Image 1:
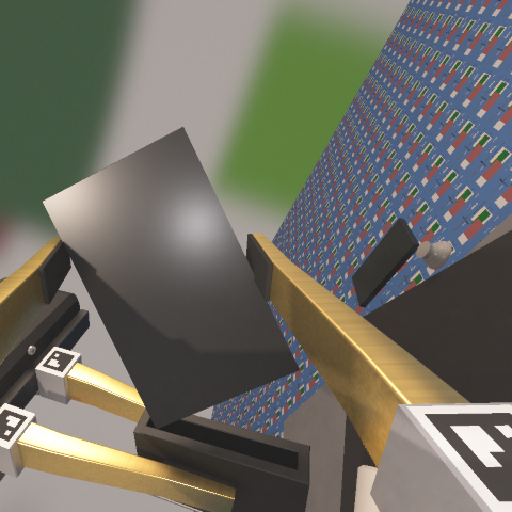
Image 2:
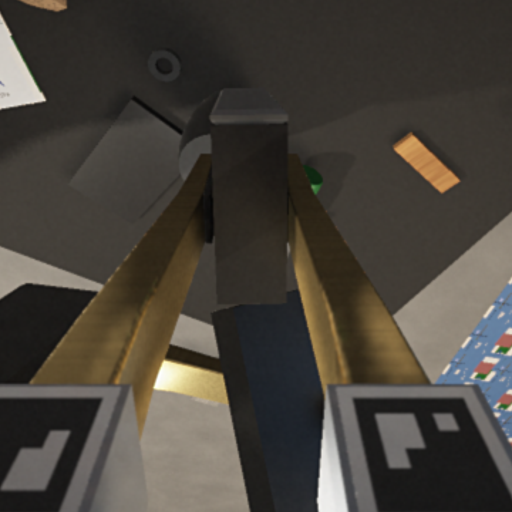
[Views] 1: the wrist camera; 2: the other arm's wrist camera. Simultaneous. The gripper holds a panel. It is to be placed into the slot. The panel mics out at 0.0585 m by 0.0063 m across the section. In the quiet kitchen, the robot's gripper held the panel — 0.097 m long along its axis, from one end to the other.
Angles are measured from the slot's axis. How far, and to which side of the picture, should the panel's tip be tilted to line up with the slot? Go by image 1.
25° to the left
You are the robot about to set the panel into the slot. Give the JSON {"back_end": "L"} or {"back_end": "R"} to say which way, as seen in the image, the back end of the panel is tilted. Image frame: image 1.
{"back_end": "L"}
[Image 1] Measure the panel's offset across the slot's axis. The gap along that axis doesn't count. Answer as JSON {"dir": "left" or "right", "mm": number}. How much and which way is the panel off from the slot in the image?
{"dir": "right", "mm": 2.9}
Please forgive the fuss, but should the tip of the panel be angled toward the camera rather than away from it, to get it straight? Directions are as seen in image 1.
No
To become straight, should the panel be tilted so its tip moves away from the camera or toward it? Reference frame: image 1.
It should be tilted so its tip moves away from the camera.
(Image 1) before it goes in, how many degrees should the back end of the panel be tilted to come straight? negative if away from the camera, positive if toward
+19°
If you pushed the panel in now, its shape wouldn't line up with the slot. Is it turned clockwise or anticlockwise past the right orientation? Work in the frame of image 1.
It's turned anticlockwise past it.
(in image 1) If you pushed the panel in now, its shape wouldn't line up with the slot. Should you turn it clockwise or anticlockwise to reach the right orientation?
Turn it clockwise.
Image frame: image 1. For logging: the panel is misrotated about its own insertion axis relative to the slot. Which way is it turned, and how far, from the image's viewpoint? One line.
counterclockwise 21 degrees
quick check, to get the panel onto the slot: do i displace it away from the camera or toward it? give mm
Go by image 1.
toward the camera, 3.9 mm
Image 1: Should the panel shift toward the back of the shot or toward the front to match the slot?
Toward the front
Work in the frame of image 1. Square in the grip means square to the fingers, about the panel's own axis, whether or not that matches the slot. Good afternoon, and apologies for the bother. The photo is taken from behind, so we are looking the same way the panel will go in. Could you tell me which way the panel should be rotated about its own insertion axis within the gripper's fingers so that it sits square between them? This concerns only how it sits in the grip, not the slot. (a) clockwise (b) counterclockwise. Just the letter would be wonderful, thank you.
b
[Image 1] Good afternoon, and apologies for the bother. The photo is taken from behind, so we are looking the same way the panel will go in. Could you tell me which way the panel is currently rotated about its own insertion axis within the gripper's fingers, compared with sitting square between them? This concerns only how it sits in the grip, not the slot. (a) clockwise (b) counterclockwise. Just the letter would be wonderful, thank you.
a
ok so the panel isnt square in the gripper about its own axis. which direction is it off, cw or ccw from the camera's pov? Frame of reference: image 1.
cw
